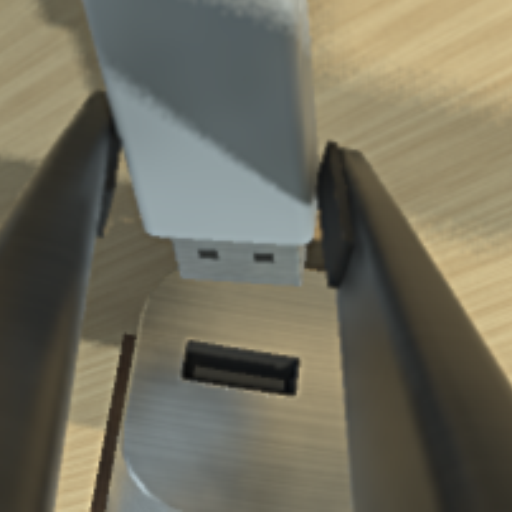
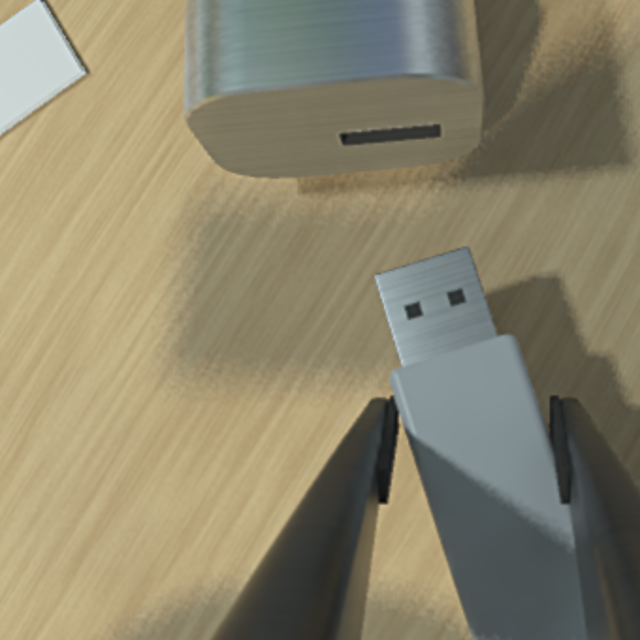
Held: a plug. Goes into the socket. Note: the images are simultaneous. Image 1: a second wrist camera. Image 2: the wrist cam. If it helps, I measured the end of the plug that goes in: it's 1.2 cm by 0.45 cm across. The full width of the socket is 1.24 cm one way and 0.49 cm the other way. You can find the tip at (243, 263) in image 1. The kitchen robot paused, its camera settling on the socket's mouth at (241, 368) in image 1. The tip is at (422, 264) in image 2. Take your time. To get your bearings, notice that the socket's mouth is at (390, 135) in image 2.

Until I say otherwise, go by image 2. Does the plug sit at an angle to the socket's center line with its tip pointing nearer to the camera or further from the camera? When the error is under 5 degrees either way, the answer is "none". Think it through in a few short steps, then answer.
If it were straight, the plug would be seen about 78° from end-on
It's seen about 76° from end-on
Its tail end leans 78 - 76 = 2° nearer to the camera, so its tip points further from the camera
Answer: none

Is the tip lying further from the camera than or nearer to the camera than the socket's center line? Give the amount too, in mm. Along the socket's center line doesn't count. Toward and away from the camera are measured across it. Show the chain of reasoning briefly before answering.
Image 2: tip at (422, 264), socket at (390, 135)
Image 1: tip at (243, 263), socket at (241, 368)
Let g be the gap along the axis, d the offset away from image 2's camera, and s the offset to the right in image 2
s ≈ 2.5 mm
In image 2 it looks 15.9 mm out along the axis: 0.94 g + 0.34 d = 15.9
In image 1 it looks 10.1 mm out along the axis: 0.43 g + 0.89 d - 0.11 s = 10.1
Solving: g = 15.4 mm, d = 4.2 mm
Answer: 4.2 mm further

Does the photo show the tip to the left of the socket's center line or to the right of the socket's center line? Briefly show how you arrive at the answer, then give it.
Tip at (422, 264), socket at (390, 135)
Gap along the axis ≈ 15.4 mm
Pushed straight in, it lands at (411, 144)
Its miss has a component of 20.4 px to the right
Scale that way ≈ 8.08 px/mm
Offset = 20.4 / 8.08 = 2.5 mm
Answer: Right

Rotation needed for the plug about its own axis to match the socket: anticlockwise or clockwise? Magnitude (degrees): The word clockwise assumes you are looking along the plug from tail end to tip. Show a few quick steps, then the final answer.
Across its tip, its midline runs from (374, 278) to (469, 249)
Matched to the socket, that would run from (374, 278) to (469, 249)
So it's rolled about 0°
Answer: 0 degrees

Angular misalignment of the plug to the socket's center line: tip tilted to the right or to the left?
Left

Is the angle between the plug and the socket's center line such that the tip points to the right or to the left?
Left

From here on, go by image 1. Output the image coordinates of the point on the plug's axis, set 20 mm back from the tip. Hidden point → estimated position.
(225, 155)

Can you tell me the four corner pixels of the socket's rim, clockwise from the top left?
(186, 339), (300, 357), (296, 397), (180, 379)

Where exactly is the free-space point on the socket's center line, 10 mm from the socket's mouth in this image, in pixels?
(254, 328)

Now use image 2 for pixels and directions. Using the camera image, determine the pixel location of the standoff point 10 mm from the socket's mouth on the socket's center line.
(396, 214)

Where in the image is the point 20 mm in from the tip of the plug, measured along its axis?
(472, 420)

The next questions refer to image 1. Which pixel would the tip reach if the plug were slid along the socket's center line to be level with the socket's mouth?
(224, 331)
